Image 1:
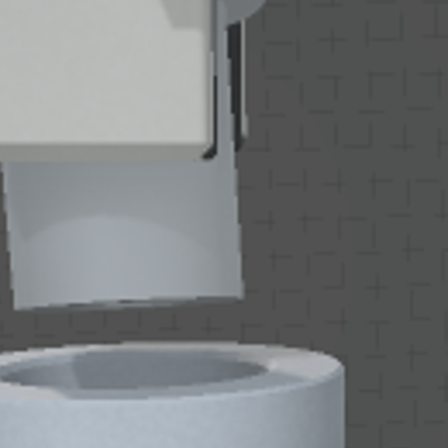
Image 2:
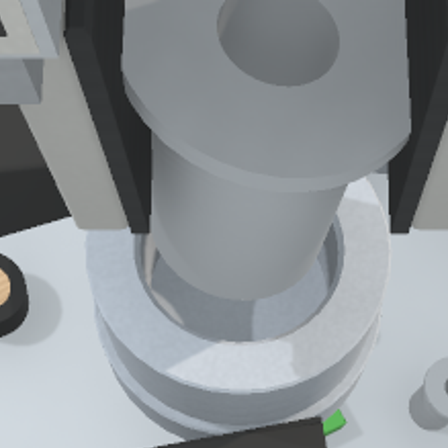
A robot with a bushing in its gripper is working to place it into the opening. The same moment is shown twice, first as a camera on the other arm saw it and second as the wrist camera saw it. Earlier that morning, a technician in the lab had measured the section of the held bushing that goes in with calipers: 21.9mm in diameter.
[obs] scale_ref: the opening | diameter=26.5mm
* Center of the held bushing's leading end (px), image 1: (130, 304)
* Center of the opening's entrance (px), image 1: (135, 367)
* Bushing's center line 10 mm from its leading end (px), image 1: (122, 198)
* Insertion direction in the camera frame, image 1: [0.02, 0.96, 0.27]
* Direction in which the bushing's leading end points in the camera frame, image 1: [0.06, 0.99, 0.15]
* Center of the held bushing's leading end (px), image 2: (237, 220)
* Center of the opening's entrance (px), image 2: (239, 246)
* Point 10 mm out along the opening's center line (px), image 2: (240, 204)
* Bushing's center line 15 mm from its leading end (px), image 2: (255, 140)
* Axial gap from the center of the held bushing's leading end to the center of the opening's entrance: 6 mm
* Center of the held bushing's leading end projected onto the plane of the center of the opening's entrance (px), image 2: (237, 244)
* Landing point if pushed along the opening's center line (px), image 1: (133, 367)
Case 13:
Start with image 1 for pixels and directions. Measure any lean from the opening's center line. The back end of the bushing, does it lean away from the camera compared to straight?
Yes
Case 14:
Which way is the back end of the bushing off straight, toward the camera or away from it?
Away from the camera, by 7°.
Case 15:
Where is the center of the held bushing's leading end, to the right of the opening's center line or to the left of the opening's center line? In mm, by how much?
0 mm
